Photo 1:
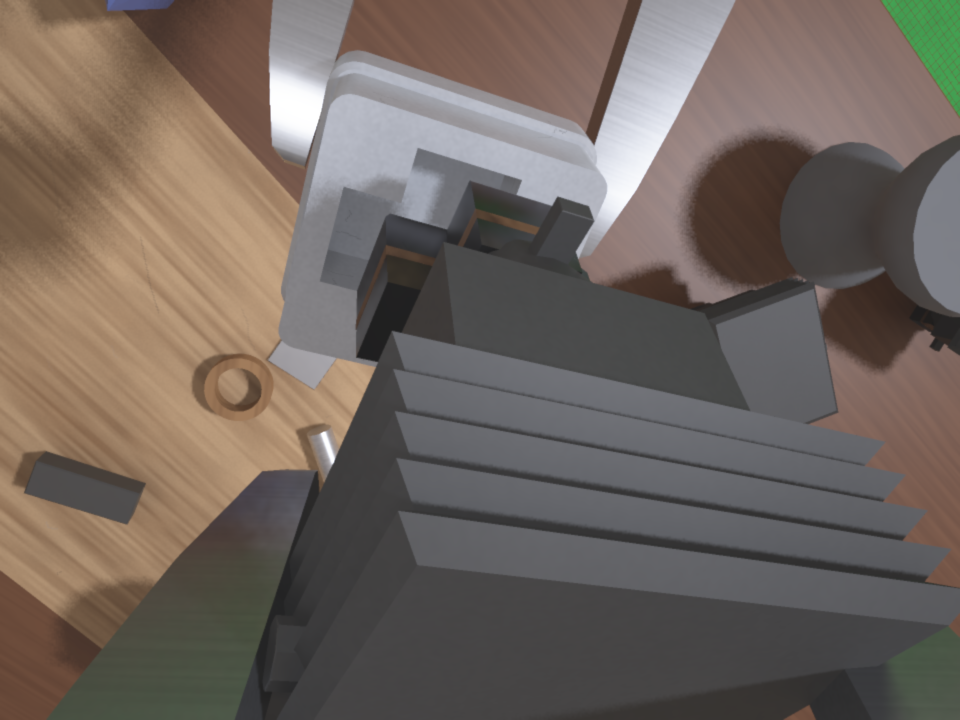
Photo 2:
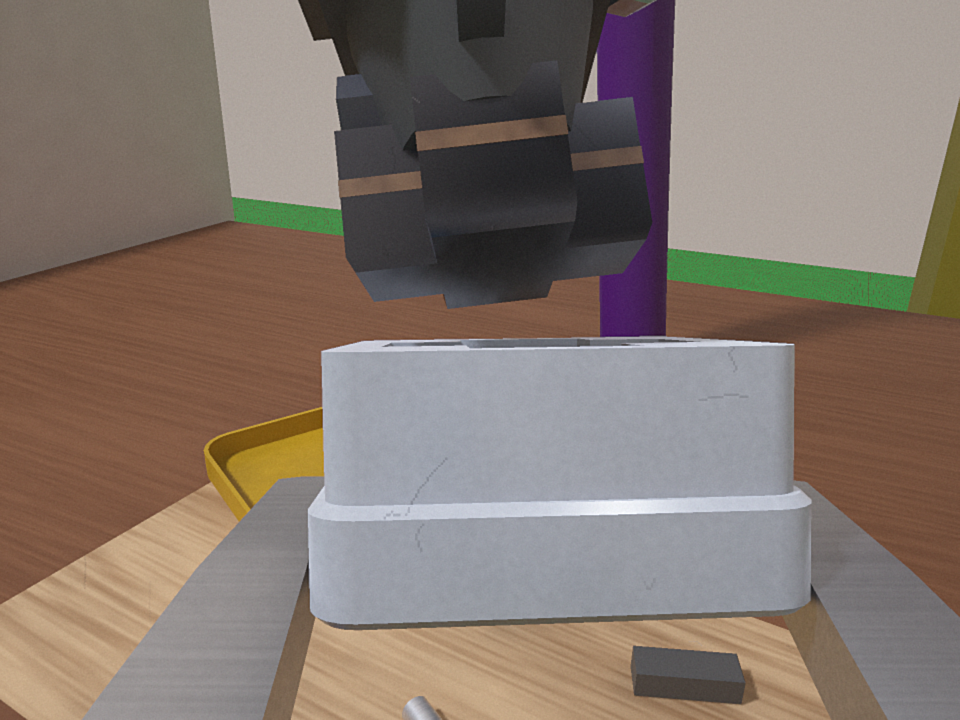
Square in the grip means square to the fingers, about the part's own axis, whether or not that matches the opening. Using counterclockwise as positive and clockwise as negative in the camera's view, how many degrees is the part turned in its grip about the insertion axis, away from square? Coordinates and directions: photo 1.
-21°

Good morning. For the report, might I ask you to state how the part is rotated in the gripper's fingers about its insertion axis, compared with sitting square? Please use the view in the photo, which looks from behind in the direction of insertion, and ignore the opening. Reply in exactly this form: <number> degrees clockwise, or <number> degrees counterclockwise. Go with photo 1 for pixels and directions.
21 degrees clockwise

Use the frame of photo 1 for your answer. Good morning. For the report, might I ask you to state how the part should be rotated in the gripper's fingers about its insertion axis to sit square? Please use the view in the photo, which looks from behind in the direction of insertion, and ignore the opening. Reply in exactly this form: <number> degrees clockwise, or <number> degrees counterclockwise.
21 degrees counterclockwise

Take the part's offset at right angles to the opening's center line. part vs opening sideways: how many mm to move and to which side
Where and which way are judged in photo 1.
5.2 mm, left

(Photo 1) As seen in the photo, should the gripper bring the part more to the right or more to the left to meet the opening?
It should bring it more to the left.

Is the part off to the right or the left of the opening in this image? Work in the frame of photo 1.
The right

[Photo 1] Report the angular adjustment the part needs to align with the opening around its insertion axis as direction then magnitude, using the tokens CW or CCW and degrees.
CCW 3

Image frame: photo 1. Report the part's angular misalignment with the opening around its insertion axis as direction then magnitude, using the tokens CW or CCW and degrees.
CW 3

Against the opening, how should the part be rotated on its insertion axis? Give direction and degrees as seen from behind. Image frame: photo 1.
Anticlockwise 3°

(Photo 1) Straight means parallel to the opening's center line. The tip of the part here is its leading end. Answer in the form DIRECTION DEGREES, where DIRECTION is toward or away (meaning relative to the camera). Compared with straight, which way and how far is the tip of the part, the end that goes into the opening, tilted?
toward 13

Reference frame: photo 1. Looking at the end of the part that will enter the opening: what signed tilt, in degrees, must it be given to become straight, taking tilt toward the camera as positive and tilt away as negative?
-13°

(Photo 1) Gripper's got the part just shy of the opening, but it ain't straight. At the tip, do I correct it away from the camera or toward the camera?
Away

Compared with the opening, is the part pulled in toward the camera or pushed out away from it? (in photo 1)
Pulled in

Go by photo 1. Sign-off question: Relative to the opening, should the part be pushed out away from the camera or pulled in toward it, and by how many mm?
Out away from the camera, 1.3 mm
